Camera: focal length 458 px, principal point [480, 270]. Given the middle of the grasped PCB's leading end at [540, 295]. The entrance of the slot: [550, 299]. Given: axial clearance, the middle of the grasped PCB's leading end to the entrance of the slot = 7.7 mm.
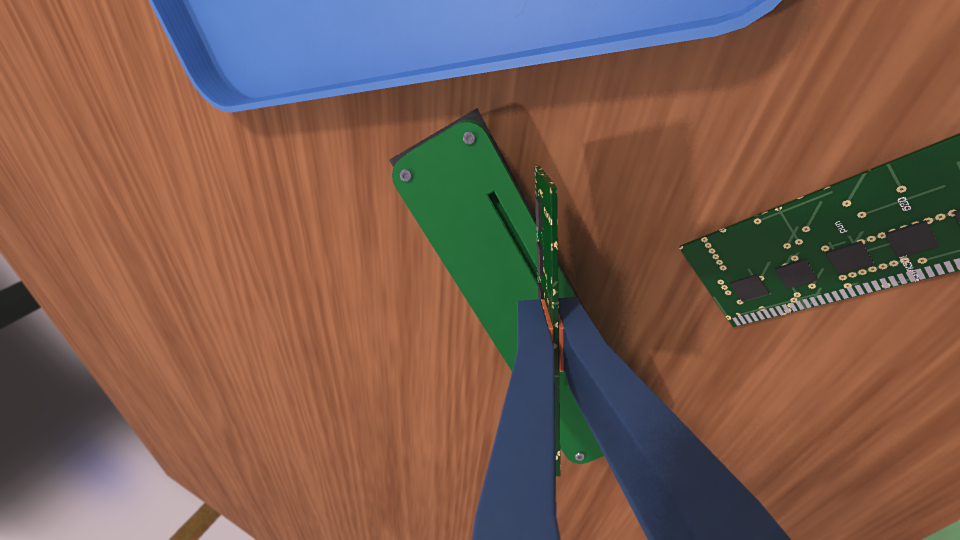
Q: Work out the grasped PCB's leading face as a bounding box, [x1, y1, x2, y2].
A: [534, 172, 545, 397]
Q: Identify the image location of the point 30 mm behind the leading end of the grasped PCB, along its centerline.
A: [552, 338]
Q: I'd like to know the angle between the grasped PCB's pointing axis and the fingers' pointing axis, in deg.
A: 0.0°
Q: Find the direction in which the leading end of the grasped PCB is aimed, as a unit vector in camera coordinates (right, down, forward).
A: [0.01, -0.36, 0.93]
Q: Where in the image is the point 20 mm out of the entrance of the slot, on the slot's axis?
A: [559, 325]
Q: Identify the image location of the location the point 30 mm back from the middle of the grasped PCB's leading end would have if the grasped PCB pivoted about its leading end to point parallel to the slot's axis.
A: [552, 338]
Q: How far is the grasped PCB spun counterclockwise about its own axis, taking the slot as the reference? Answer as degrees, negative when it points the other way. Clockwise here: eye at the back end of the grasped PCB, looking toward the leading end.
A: -25.4
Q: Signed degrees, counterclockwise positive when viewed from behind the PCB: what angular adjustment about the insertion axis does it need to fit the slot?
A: +25.4
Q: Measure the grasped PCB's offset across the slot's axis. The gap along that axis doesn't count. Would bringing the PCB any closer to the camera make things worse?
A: Yes
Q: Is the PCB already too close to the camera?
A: Yes
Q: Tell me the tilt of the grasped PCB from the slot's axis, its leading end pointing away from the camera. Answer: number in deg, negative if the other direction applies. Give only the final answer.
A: 0.0
